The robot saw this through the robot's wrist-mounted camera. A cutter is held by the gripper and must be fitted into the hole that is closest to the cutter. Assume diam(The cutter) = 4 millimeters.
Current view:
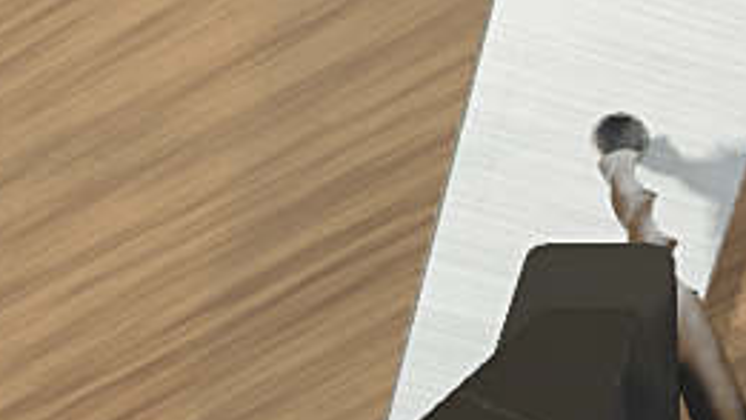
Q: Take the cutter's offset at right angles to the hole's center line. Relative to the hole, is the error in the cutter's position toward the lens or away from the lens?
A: Toward the lens

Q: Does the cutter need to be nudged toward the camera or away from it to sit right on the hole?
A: Away from it

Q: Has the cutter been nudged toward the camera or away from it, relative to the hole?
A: Toward it

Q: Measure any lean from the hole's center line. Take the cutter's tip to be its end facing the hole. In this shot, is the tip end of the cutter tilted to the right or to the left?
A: It's tilted to the left.

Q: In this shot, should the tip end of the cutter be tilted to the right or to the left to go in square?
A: It should be tilted to the right.

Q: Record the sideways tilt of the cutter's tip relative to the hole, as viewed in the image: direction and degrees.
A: Left, 8°
